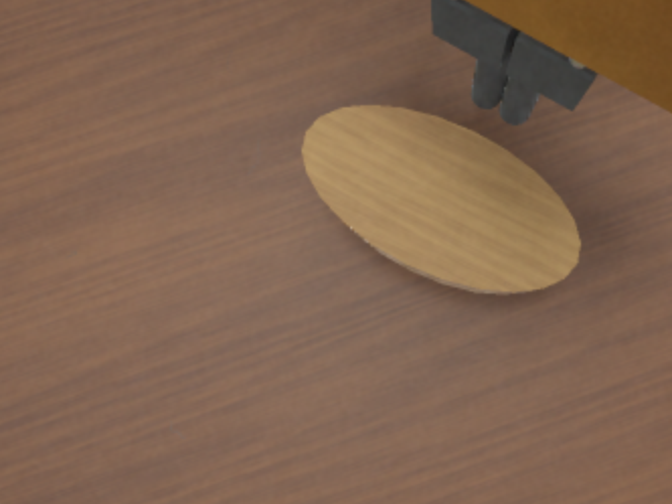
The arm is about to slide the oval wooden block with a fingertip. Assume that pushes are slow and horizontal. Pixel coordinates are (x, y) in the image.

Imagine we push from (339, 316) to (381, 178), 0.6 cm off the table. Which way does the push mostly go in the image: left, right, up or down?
up

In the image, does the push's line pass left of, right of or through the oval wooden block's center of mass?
Left of it

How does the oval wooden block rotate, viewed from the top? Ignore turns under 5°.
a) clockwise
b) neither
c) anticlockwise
a
